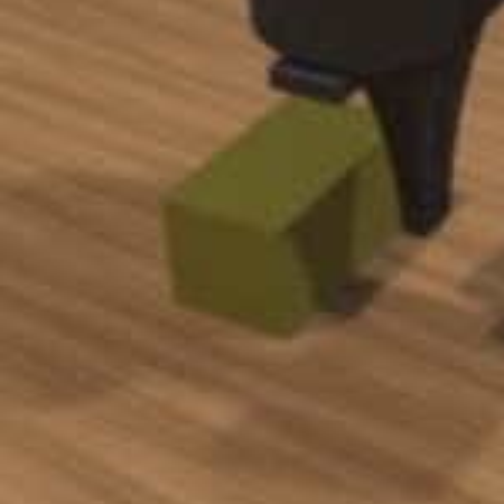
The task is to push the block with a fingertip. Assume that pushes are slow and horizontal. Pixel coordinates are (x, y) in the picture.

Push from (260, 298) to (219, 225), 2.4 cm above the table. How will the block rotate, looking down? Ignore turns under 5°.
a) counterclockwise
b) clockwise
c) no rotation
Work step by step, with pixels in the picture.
In the picture, it goes mostly up.
The center of mass is at (293, 207). Projected to the push's height, it's at (291, 178).
The push's line passes left of the center of mass.
Pushing up, left of the center of mass, turns it clockwise.
Answer: b
